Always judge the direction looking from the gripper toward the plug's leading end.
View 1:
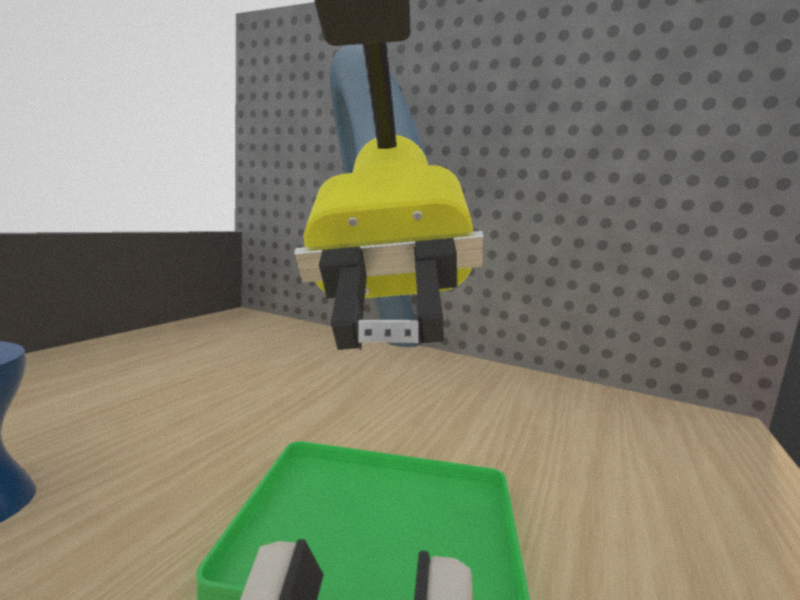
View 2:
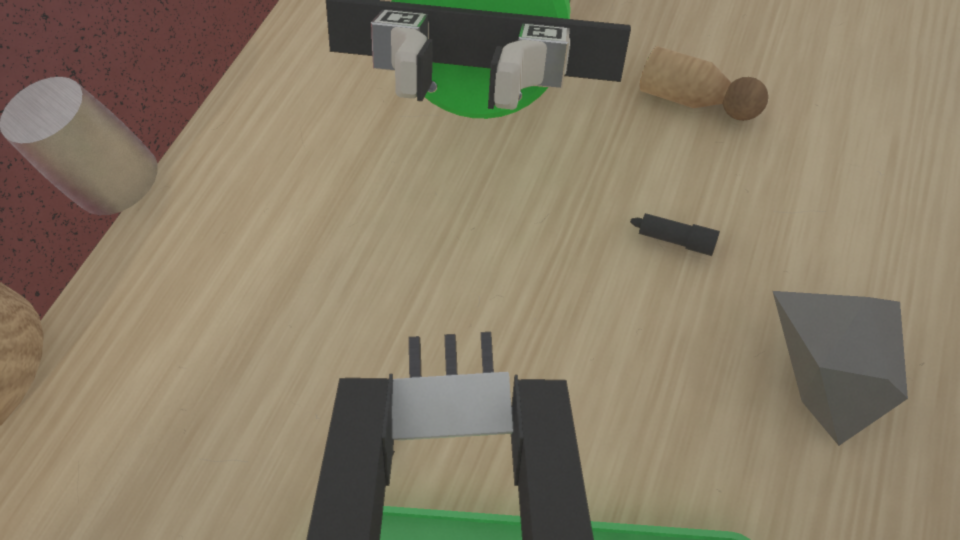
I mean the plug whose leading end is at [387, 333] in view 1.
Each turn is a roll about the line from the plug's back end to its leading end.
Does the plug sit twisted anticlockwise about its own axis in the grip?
yes
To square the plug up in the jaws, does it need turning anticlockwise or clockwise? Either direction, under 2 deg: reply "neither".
clockwise
